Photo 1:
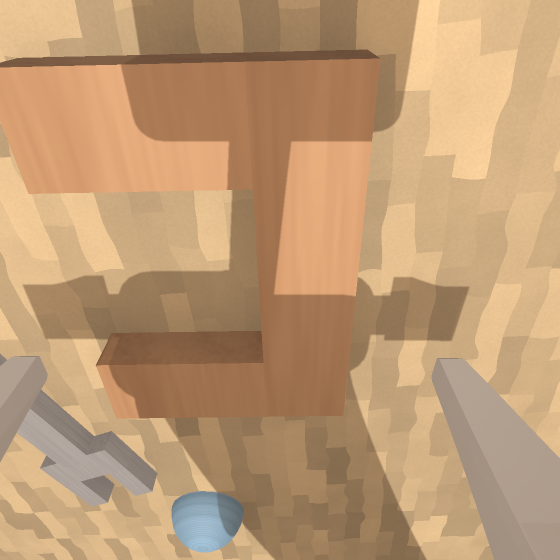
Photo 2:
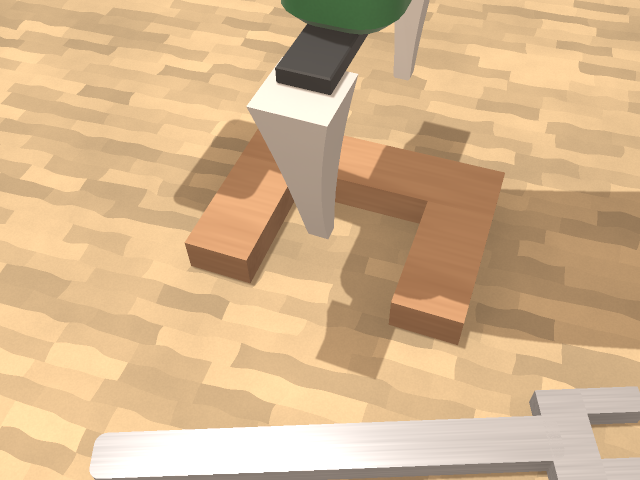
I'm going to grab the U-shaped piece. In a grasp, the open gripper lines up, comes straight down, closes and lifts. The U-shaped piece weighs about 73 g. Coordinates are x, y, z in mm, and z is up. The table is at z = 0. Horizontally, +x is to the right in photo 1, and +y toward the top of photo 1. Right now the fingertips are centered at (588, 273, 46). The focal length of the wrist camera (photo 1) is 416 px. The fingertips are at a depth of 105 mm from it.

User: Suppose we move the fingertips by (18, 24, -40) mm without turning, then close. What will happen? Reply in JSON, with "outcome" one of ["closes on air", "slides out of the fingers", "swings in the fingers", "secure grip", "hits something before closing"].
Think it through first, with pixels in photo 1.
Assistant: Open fingertips: (139, 210) and (471, 212)
Their height above the table: 6 mm
Way in: clear.
The fingers overlap it by 11 mm from their tips.
Width at the pads: 29 mm
Once gripped, the pads press on it head-on.
Weight: about 73 g
Center of mass: (239, 273), 29 mm horizontally from the middle of where it's gripped
The pads can hold that.
Answer: {"outcome": "secure grip"}

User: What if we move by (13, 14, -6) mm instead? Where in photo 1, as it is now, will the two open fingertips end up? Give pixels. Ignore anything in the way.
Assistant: (89, 306) and (491, 308)

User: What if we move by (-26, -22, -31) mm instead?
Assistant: (30, 342) and (316, 343)
